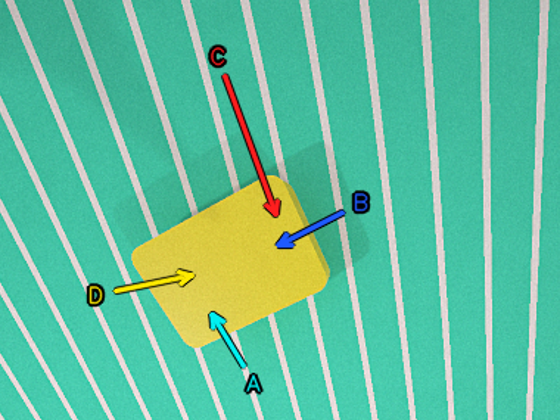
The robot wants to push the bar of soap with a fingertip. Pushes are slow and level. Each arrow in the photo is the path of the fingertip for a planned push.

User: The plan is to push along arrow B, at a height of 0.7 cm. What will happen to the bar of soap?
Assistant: It slides along with almost no turn.
